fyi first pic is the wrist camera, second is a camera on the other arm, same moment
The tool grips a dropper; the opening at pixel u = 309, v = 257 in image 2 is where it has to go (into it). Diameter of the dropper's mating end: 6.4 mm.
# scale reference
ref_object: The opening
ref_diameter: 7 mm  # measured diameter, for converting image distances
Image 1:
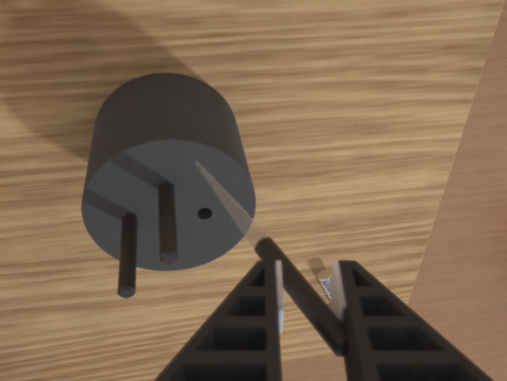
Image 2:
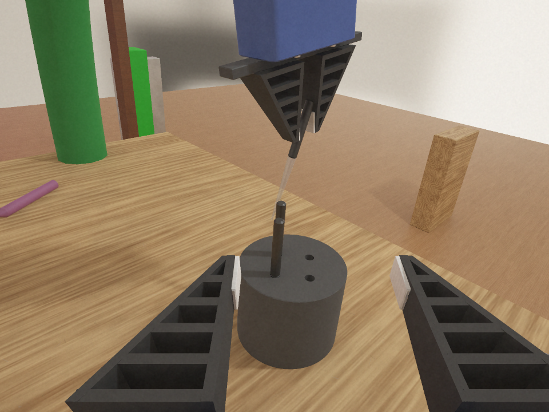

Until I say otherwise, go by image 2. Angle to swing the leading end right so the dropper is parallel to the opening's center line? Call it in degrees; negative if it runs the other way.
12.9
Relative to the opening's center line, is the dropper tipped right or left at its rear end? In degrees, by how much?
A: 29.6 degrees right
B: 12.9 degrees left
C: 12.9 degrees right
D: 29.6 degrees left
C
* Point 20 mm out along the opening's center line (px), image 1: (208,244)
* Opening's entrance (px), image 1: (204,213)
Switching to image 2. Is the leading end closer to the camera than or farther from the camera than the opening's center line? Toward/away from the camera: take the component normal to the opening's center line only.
Farther
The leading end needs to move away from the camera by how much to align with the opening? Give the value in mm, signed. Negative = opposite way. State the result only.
-23.8
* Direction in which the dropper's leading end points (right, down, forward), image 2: [-0.30, 0.93, 0.22]
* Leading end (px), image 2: (271,219)
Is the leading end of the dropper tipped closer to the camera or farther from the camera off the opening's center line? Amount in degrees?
Closer, 15.4 degrees
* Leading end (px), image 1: (196,162)
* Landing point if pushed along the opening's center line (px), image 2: (270,235)
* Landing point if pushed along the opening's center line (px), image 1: (194,141)
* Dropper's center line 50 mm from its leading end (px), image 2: (291,157)
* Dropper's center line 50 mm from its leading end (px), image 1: (262,244)
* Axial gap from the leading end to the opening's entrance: 14.5 mm
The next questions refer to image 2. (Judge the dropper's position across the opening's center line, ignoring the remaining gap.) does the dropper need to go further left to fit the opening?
no
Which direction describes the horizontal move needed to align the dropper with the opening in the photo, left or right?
Right
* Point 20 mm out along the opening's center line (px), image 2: (312,234)
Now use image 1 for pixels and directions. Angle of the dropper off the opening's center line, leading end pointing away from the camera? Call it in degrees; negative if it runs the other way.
-0.9
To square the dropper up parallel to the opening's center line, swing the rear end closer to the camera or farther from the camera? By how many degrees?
Closer, 0.9 degrees
